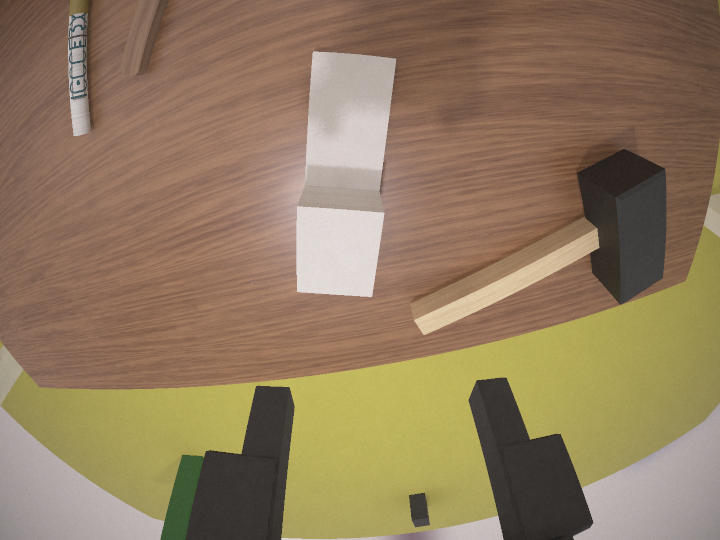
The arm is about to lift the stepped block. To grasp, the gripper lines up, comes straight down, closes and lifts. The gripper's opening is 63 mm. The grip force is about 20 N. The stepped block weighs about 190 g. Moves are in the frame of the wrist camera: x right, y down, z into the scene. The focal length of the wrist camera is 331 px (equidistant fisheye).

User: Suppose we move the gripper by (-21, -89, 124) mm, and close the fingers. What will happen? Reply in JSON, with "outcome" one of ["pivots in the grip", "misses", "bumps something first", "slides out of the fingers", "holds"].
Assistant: {"outcome": "holds"}

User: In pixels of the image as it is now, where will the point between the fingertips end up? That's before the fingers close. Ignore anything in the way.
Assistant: (341, 204)

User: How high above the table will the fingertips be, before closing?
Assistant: 10 mm
